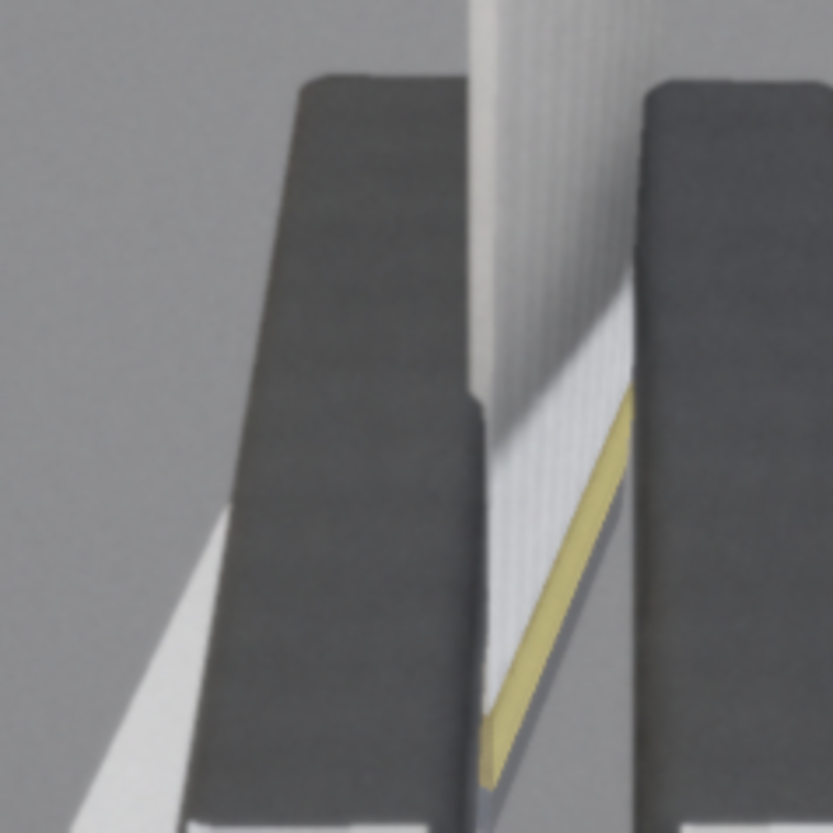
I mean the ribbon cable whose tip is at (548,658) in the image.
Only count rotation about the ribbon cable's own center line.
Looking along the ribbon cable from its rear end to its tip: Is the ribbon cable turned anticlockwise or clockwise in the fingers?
Clockwise

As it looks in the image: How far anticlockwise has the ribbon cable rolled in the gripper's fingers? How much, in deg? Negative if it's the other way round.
-22
